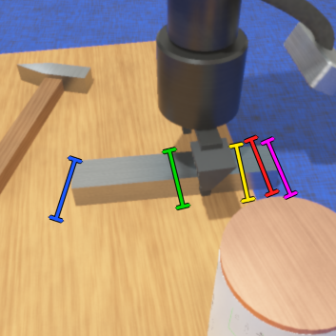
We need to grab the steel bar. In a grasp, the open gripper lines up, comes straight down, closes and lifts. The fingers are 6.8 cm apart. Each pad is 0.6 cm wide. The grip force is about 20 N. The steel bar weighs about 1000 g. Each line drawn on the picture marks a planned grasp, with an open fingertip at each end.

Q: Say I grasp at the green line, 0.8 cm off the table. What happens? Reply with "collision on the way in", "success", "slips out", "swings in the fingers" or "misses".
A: success
